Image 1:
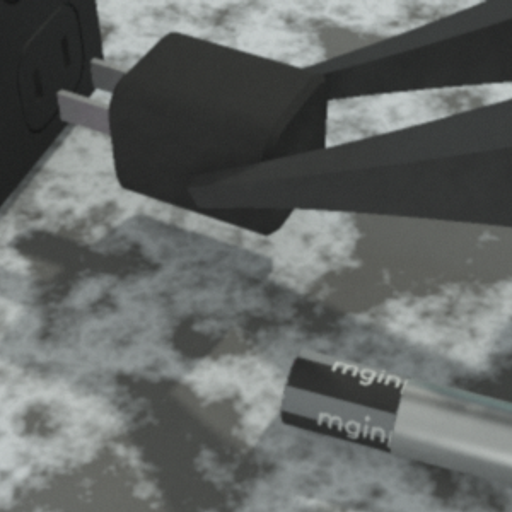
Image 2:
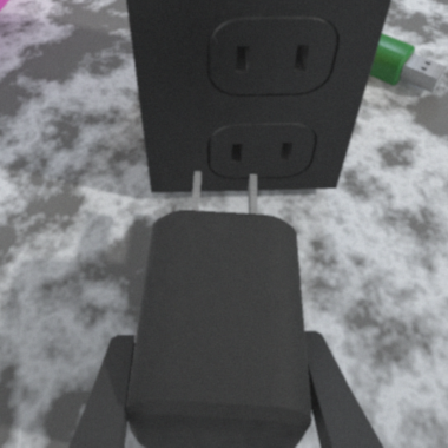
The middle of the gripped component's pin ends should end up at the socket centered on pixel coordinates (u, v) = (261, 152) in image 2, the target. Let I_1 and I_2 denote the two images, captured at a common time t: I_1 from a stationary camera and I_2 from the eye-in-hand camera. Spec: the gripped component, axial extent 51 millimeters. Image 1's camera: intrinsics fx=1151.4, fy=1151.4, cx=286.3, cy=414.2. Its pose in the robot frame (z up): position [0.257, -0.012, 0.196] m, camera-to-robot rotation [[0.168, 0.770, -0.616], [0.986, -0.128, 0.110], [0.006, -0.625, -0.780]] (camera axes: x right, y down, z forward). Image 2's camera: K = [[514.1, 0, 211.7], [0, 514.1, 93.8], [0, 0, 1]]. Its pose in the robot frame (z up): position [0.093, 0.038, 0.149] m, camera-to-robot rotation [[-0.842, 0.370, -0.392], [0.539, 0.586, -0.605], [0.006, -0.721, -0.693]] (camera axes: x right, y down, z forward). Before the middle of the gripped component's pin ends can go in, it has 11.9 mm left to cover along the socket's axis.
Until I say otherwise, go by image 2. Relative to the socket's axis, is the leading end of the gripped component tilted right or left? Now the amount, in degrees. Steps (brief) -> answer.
Leading end at (224, 180)
50 mm back along its center line: (216, 430)
If it were straight, that would be at (240, 430)
The difference has a component of 23.4 px left
At about 6.13 px/mm, that's 23.4 / 6.13 = 3.8 mm
Its rear end leans asin(3.8 / 50) = 4° that way, so its leading end points right
Answer: Right, 4 degrees
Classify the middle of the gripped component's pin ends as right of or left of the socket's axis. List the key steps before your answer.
Leading end at (224, 180), socket at (261, 152)
Gap along the axis ≈ 11.9 mm
Pushed straight in, it lands at (222, 141)
Its miss has a component of 37.6 px left
Scale that way ≈ 3.96 px/mm
Offset = 37.6 / 3.96 = 9.5 mm
Answer: Left
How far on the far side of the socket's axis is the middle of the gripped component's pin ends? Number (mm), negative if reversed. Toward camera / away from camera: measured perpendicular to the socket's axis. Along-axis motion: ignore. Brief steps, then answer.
Image 2: leading end at (224, 180), socket at (261, 152)
Image 1: leading end at (76, 88), socket at (52, 68)
Let g be the gap along the axis, d the offset away from image 2's camera, and s the offset to the right in image 2
s ≈ -9.5 mm
In image 2 it looks 5.3 mm out along the axis: 0.78 g + 0.63 d + 0.03 s = 5.3
In image 1 it looks 2.7 mm across the axis (down is positive): 0.7 d - 0.71 s = 2.7
Solving: g = 11.8 mm, d = -5.8 mm
Answer: -5.8
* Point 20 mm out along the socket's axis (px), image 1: (135, 88)
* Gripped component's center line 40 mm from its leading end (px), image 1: (249, 141)
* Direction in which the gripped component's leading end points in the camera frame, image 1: [-0.90, -0.34, 0.26]
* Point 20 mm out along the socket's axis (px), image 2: (270, 220)
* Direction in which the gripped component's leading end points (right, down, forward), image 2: [0.04, -0.69, 0.72]
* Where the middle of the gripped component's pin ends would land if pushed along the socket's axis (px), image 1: (25, 75)
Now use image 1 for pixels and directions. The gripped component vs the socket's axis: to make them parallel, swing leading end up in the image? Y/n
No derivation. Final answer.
No
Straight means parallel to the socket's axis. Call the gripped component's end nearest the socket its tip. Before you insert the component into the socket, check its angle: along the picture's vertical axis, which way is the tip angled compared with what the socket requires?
Up
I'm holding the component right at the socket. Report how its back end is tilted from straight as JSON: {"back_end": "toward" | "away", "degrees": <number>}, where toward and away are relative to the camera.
{"back_end": "toward", "degrees": 3}
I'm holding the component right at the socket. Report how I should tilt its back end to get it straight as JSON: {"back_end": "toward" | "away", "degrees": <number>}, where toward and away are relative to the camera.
{"back_end": "away", "degrees": 3}
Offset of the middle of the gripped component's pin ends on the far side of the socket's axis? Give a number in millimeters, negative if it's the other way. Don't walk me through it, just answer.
-10.7
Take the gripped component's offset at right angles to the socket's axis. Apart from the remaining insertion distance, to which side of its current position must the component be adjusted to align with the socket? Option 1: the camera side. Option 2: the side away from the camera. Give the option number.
2
